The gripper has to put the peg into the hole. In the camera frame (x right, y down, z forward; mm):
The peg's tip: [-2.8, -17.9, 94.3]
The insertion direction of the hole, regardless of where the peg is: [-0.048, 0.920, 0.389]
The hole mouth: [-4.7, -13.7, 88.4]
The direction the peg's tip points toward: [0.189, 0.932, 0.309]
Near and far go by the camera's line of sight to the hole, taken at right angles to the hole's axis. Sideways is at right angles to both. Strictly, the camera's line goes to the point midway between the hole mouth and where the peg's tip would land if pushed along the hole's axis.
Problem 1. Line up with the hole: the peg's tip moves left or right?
Left
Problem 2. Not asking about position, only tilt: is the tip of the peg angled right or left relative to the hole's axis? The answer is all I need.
Right
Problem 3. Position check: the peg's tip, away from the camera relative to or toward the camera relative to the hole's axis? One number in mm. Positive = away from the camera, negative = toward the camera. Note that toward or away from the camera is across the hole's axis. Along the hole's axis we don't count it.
7.1
